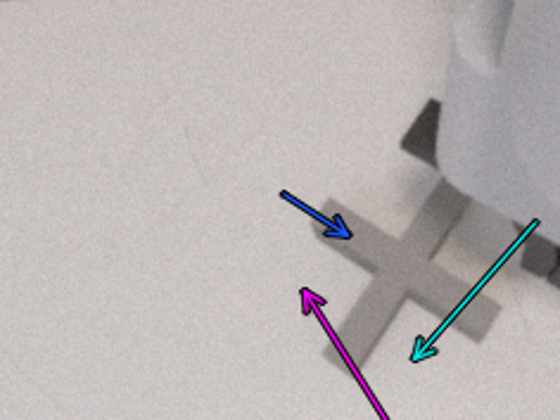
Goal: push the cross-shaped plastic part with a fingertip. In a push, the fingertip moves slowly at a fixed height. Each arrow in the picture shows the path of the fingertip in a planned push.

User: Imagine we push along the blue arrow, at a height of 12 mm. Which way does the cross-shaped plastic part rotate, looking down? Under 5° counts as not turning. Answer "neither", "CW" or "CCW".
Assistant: neither
